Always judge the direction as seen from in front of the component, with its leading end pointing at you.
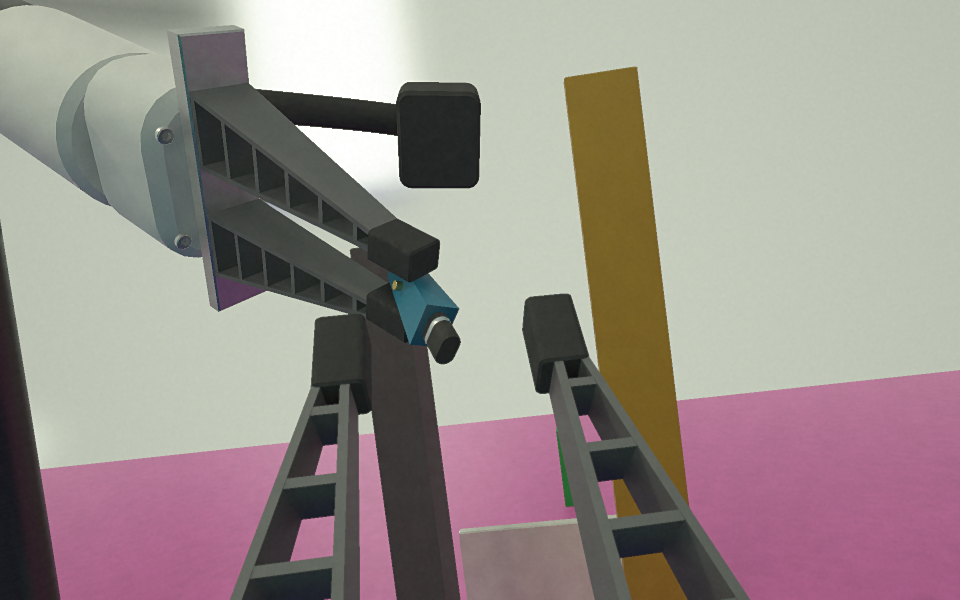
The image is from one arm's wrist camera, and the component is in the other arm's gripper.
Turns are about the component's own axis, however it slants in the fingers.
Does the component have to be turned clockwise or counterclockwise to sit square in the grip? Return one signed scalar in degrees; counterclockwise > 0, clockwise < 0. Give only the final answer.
+17
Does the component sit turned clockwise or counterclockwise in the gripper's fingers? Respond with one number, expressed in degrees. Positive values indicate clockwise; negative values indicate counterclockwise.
+17
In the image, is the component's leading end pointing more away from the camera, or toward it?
toward
